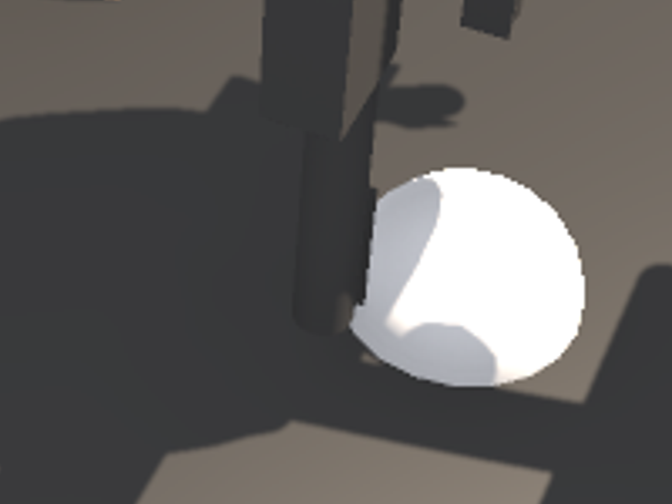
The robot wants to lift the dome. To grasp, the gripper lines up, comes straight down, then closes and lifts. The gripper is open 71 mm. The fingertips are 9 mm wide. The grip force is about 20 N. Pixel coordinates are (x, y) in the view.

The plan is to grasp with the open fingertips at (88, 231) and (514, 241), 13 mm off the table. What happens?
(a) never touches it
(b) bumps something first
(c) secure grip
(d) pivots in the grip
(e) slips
b
